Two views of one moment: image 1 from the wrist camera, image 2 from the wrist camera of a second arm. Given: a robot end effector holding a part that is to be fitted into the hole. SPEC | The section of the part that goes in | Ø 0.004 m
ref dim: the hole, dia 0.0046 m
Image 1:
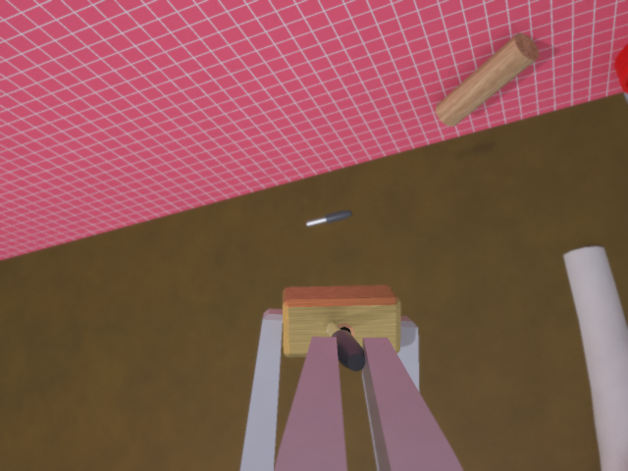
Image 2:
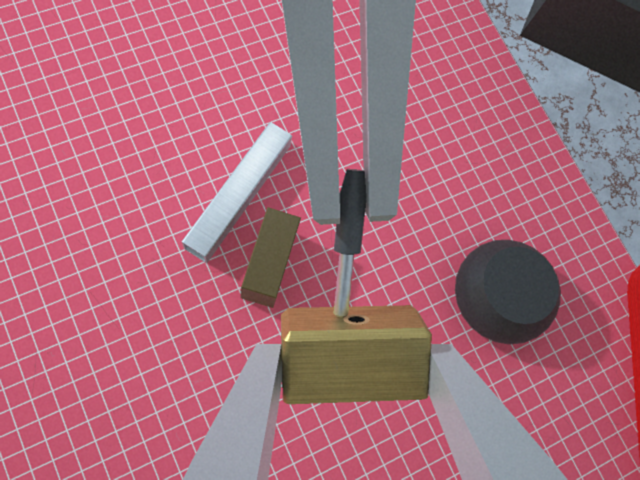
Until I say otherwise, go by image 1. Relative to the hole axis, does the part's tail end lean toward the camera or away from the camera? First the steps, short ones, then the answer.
If it were straight, the part would be seen about 18° from end-on
It's seen about 16° from end-on
Its tail end leans 18 - 16 = 2° toward the camera, so its tip points away from the camera
So: toward
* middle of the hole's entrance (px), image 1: [344, 333]
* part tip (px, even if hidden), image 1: [331, 327]
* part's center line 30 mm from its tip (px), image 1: [349, 352]
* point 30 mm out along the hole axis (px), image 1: [354, 366]
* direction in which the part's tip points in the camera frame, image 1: [-0.13, -0.08, 0.99]
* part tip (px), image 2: [340, 315]
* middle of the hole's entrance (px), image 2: [356, 319]
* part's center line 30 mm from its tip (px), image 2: [351, 206]
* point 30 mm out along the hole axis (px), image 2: [359, 210]
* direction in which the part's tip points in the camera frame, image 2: [-0.09, 0.98, 0.20]
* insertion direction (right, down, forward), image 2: [-0.01, 0.96, 0.27]
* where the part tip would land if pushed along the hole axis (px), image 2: [340, 316]
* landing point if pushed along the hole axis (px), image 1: [331, 327]
